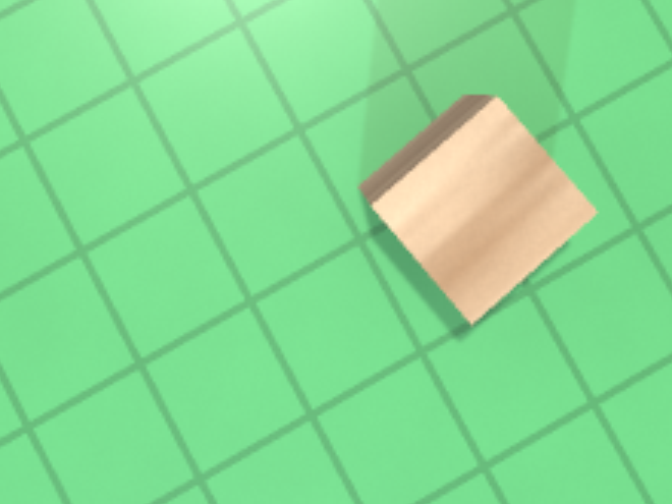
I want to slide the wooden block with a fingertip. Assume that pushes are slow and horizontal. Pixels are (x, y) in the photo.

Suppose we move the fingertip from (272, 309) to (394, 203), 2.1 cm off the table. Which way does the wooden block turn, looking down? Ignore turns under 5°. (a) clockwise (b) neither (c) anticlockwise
a
